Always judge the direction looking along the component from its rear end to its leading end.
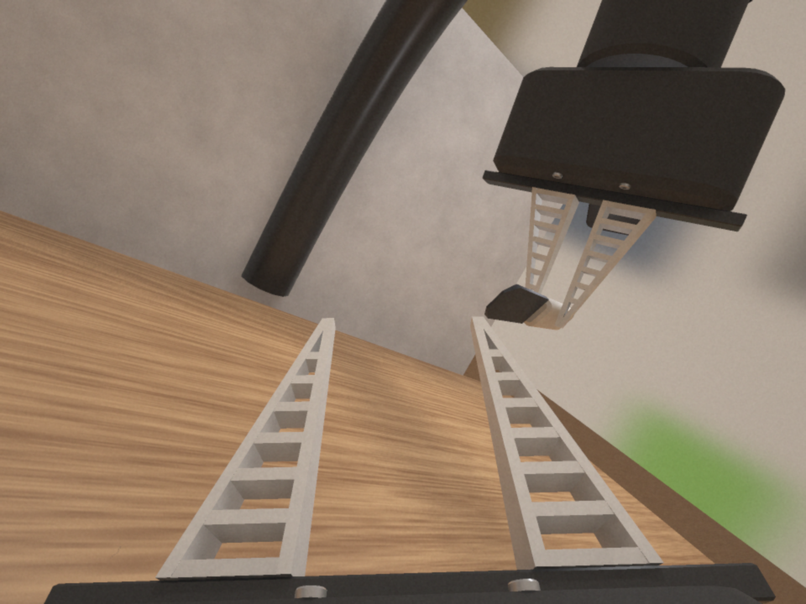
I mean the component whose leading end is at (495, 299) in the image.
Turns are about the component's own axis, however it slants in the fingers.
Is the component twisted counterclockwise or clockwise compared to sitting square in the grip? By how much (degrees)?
counterclockwise, 26°
